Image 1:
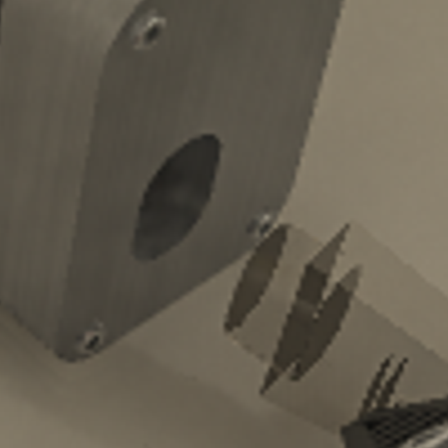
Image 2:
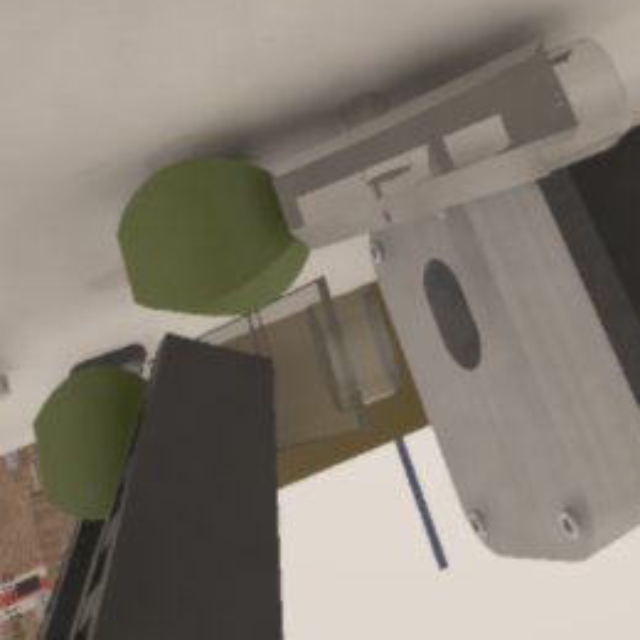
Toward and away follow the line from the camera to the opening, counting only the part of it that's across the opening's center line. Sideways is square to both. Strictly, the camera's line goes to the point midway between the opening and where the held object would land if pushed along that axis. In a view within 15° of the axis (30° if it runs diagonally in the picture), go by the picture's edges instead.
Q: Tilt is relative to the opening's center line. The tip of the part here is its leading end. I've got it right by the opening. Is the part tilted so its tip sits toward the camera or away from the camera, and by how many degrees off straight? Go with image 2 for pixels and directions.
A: Tip toward the camera, 10°

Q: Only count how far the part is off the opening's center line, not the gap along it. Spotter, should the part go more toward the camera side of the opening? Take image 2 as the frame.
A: No

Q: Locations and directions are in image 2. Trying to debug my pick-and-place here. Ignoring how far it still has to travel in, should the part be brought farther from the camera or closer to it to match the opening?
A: Farther
